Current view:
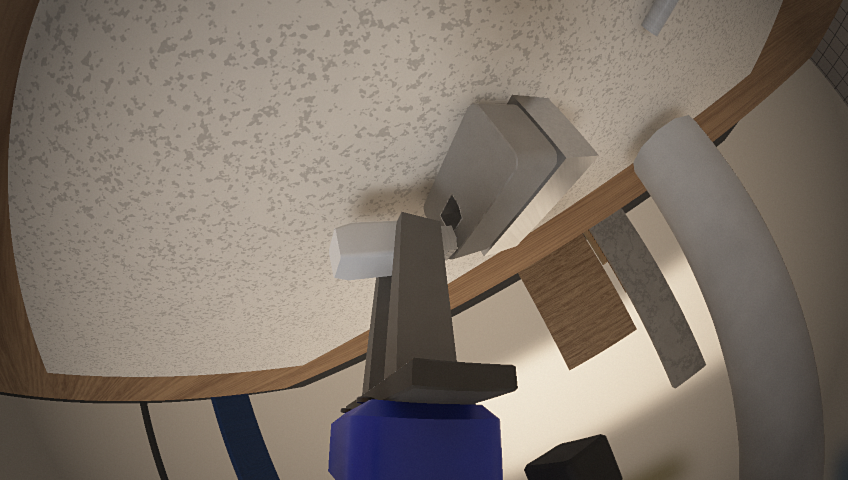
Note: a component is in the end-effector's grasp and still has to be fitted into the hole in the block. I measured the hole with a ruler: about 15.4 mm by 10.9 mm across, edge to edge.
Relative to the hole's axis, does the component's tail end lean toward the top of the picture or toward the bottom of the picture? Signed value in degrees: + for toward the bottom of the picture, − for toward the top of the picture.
-9

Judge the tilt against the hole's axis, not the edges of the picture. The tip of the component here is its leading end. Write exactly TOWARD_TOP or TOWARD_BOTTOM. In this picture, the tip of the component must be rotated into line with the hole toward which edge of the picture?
TOWARD_TOP

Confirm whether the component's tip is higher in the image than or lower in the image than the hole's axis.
lower

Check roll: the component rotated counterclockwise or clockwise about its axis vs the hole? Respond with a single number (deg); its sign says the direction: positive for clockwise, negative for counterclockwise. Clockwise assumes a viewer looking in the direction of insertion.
1

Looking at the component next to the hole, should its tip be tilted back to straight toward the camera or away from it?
Its tip should be tilted back toward the camera.

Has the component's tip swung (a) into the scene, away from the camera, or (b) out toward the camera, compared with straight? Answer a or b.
a

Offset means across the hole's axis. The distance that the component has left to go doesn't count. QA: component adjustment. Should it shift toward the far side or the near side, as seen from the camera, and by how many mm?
Near side, 4.4 mm
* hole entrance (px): (451, 215)
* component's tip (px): (448, 244)
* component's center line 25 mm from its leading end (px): (395, 249)
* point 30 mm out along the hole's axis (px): (386, 229)
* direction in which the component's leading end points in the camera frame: [0.88, -0.06, 0.47]
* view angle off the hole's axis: 59°
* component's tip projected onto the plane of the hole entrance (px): (453, 243)
